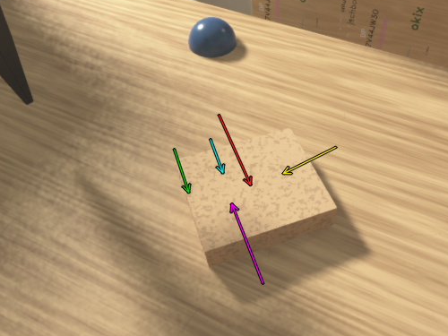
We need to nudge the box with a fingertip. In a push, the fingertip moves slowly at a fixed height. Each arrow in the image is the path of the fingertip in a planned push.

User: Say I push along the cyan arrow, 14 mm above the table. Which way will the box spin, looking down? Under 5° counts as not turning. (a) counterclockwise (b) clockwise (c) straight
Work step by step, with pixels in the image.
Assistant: The push goes from (210, 139) to (222, 172).
In the image, it goes mostly down.
The center of mass is at (252, 191).
The push's line passes left of the center of mass.
Pushing down, left of the center of mass, turns it counterclockwise.
Answer: a
